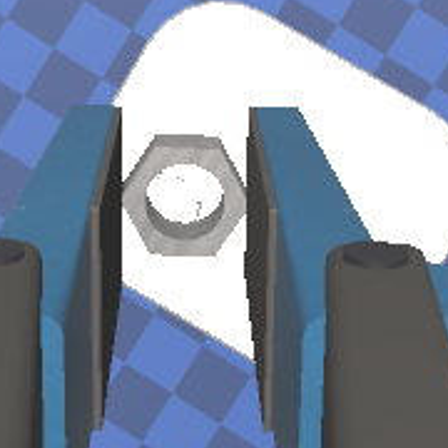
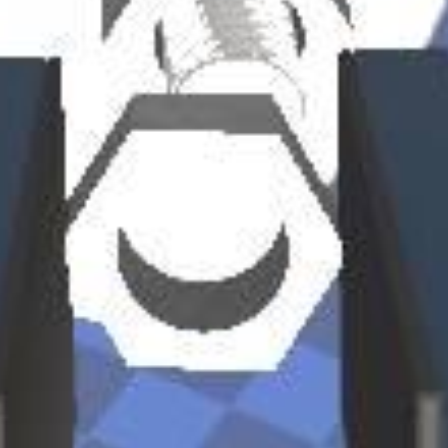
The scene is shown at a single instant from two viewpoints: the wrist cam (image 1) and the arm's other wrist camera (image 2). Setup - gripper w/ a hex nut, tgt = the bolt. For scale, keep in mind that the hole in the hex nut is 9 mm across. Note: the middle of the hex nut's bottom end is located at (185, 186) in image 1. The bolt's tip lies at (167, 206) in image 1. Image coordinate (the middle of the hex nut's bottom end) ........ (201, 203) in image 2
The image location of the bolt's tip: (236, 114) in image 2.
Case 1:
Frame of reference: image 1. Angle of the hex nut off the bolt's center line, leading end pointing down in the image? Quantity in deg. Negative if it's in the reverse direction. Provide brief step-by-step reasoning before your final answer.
Leading end at (185, 186)
10 mm back along its center line: (184, 211)
If it were straight, that would be at (182, 185)
The difference has a component of 26.3 px down in the image
At about 9.06 px/mm, that's 26.3 / 9.06 = 2.9 mm
Its back end leans asin(2.9 / 10) = 17° that way, so its leading end points up in the image
Final answer: -17
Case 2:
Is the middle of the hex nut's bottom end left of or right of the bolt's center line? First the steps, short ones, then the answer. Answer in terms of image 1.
Leading end at (185, 186), bolt at (167, 206)
Gap along the axis ≈ 4.6 mm
Pushed straight on, it lands at (186, 186)
Its miss has a component of 18.6 px right
Scale that way ≈ 8.21 px/mm
Offset = 18.6 / 8.21 = 2.3 mm
Final answer: Right
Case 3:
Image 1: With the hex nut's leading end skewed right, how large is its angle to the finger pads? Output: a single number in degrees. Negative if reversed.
0
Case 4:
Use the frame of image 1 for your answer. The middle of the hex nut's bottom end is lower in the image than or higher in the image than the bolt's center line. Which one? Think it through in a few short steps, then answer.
Leading end at (185, 186), bolt at (167, 206)
Gap along the axis ≈ 4.6 mm
Pushed straight on, it lands at (186, 186)
Its miss has a component of 20.4 px up in the image
Scale that way ≈ 8.22 px/mm
Offset = 20.4 / 8.22 = 2.5 mm
Final answer: Higher
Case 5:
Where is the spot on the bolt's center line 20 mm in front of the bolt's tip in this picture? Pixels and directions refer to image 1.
(159, 208)
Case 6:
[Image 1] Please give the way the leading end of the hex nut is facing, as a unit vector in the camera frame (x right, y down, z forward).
[-0.01, -0.27, 0.96]
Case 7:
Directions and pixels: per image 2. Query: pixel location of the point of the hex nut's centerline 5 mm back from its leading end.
(202, 238)
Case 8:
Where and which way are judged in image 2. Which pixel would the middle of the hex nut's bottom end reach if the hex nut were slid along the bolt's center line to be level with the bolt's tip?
(197, 152)
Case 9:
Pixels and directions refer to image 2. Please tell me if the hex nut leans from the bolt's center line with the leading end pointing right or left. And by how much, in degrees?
1 degree right
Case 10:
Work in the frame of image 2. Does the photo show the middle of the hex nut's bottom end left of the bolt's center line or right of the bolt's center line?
Left
